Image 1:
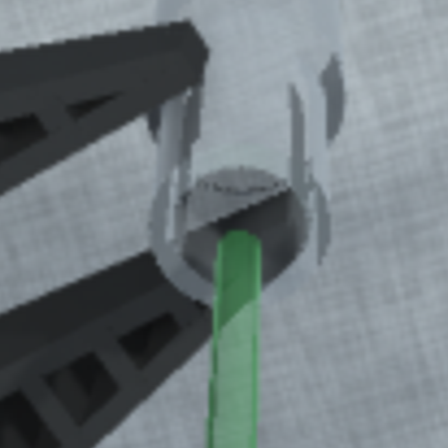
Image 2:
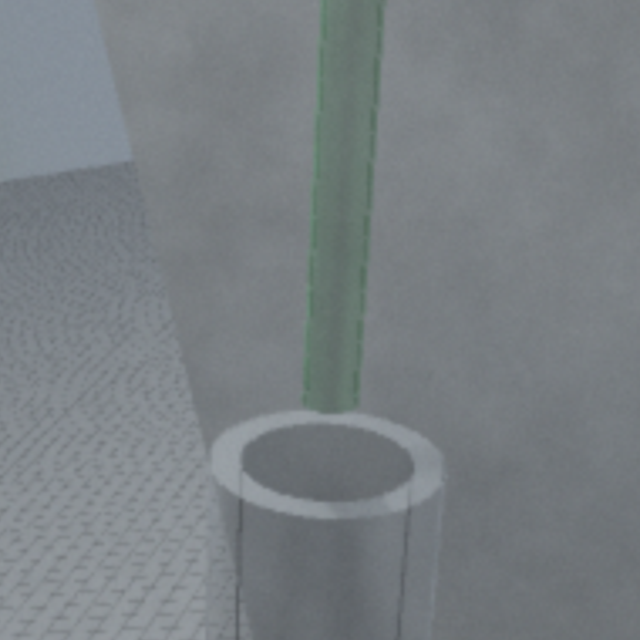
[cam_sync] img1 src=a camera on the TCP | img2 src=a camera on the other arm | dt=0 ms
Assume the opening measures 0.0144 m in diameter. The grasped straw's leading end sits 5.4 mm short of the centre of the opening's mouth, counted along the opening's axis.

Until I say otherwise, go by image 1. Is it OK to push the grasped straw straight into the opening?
Yes. It's lined up and straight, so guide it straight in.
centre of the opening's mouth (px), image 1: [239, 228]
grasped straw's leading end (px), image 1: [238, 250]
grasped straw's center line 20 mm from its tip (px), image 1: [235, 340]
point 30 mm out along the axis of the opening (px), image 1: [234, 363]
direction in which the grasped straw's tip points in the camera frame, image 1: [0.08, -0.59, 0.81]
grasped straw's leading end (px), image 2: [330, 402]
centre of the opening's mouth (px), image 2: [327, 460]
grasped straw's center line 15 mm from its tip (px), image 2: [340, 225]
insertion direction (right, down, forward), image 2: [-0.02, 0.88, 0.47]
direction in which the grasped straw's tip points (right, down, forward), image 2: [-0.02, 0.88, 0.47]
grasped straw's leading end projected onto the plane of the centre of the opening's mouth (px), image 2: [327, 460]
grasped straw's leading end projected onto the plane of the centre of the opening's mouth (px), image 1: [239, 228]
